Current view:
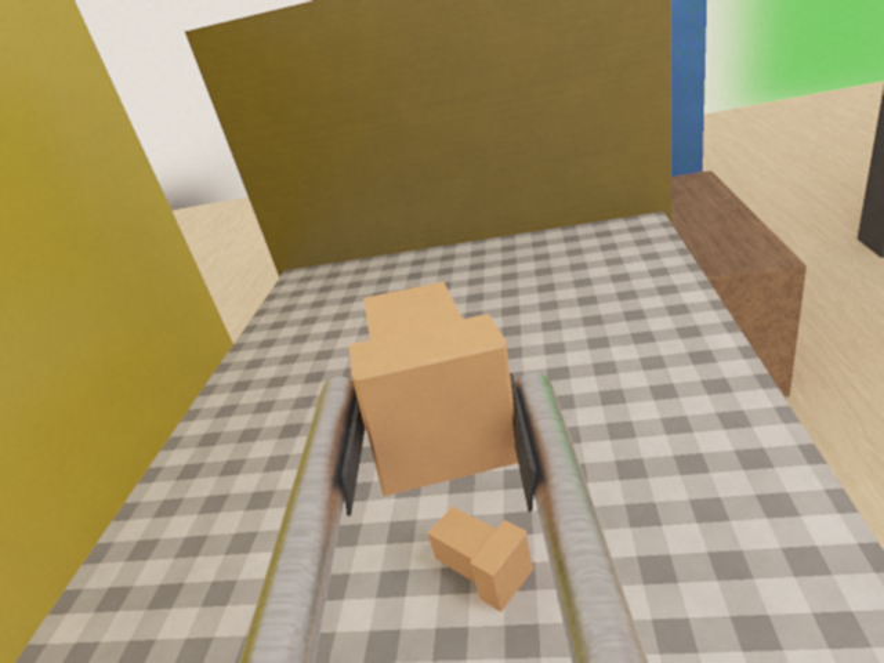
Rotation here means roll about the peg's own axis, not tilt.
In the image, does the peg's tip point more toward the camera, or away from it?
Away
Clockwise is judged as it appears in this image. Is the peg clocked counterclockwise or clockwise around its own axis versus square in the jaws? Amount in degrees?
Counterclockwise, 8°
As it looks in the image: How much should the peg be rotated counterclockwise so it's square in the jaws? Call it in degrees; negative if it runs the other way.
-8
